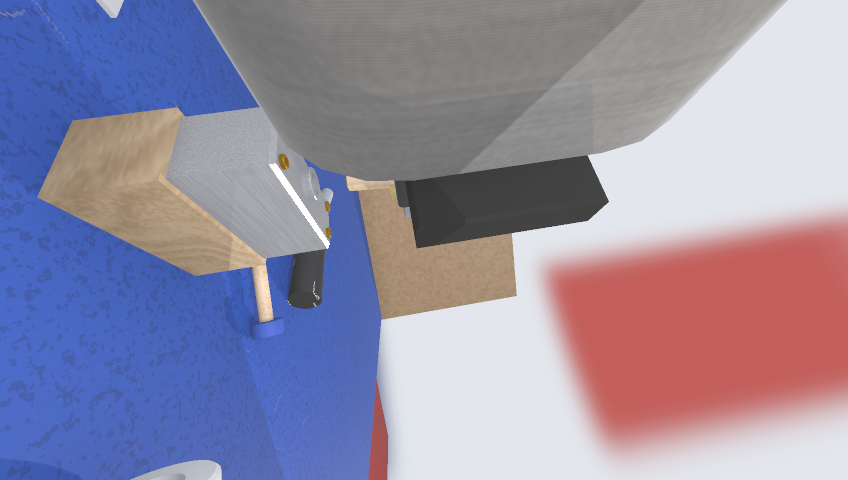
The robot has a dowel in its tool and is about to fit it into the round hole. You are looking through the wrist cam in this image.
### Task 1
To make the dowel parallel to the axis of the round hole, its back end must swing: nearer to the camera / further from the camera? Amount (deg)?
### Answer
further, 5°
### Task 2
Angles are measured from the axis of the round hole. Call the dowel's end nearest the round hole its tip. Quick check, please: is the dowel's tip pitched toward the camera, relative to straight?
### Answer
No
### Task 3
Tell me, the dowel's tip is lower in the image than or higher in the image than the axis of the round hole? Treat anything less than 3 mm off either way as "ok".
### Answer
ok
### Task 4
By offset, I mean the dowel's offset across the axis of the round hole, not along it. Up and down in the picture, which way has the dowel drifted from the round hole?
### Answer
Down
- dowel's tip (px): (348, 181)
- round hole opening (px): (315, 183)
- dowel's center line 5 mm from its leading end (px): (359, 180)
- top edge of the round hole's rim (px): (313, 173)
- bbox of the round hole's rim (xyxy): [311, 173, 318, 194]
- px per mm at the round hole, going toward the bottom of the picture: 2.5
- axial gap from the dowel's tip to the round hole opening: 13 mm
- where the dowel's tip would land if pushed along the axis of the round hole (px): (316, 186)
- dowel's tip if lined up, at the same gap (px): (347, 179)
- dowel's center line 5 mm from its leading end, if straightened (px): (359, 179)
